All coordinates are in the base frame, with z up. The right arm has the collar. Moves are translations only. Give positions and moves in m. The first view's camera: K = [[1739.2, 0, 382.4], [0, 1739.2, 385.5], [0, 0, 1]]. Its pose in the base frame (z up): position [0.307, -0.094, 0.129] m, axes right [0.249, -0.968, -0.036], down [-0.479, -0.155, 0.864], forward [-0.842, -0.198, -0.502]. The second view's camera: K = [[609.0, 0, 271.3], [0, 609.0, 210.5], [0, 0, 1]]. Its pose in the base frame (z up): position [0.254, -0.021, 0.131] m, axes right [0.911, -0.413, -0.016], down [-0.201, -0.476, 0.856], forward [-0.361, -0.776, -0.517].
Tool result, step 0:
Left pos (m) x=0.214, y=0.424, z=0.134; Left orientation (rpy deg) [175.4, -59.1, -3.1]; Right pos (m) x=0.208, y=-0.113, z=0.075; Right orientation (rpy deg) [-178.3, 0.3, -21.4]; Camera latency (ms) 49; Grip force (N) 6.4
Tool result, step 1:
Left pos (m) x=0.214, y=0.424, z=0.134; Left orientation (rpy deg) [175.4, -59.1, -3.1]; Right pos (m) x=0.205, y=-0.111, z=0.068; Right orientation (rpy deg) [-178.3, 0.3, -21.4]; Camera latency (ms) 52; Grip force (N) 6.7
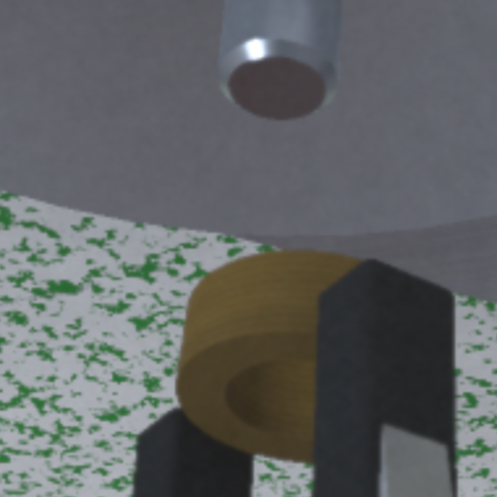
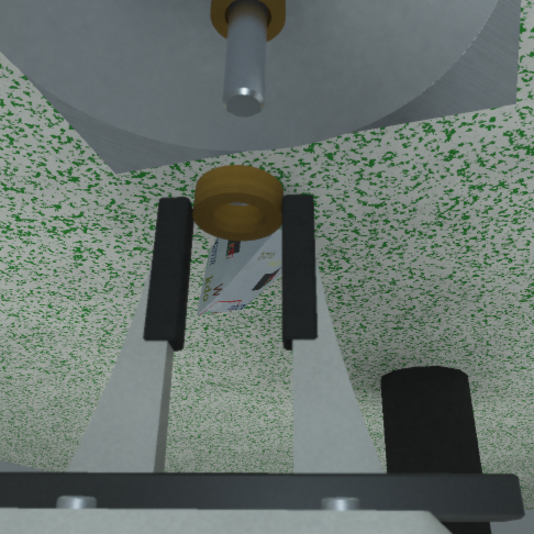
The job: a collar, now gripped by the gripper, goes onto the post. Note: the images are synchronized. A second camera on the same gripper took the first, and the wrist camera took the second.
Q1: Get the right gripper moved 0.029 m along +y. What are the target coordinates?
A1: x=0.205, y=-0.082, z=0.068
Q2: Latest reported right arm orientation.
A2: [-178.3, 0.3, -21.4]
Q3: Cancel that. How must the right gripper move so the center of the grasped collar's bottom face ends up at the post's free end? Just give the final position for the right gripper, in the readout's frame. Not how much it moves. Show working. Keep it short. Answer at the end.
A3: Now at x=0.205, y=-0.111, z=0.068
Move by x=0.002, y=0.004, z=-0.018
x: 0.205 + 0.002 = 0.207
y: -0.111 + 0.004 = -0.107
z: 0.068 - 0.018 = 0.050
=> x=0.207, y=-0.107, z=0.050
